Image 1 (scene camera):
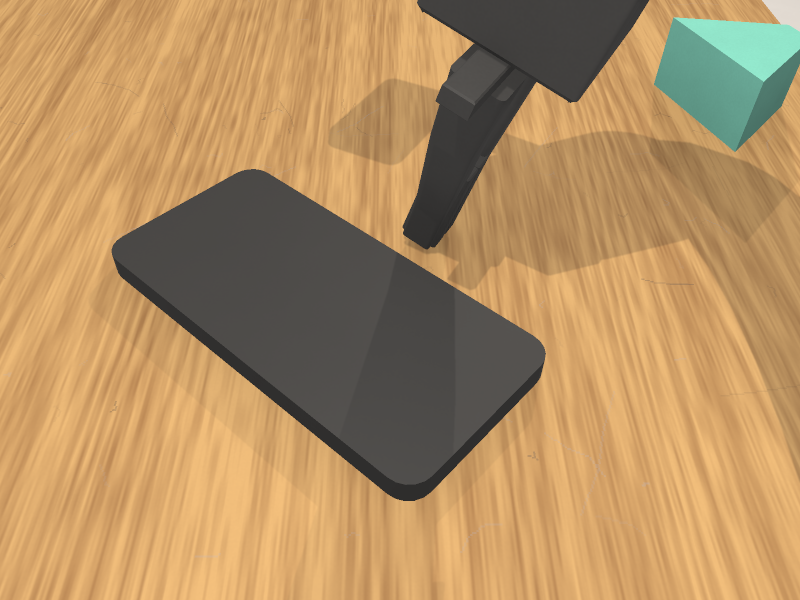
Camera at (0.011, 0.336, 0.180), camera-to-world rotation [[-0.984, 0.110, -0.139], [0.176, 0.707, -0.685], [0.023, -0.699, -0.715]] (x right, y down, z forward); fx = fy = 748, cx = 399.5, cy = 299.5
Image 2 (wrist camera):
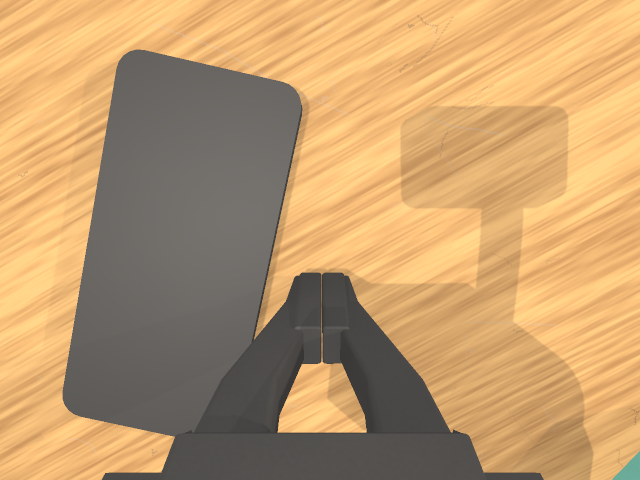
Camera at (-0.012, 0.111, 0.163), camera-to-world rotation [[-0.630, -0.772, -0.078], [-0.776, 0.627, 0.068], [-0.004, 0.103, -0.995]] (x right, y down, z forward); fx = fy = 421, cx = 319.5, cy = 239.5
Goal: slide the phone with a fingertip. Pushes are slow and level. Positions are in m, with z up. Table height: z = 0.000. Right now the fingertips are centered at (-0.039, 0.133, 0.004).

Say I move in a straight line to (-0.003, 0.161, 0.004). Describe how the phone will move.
It slides along with almost no turn.

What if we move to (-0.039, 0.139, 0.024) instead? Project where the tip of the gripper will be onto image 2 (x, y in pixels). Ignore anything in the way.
(308, 311)
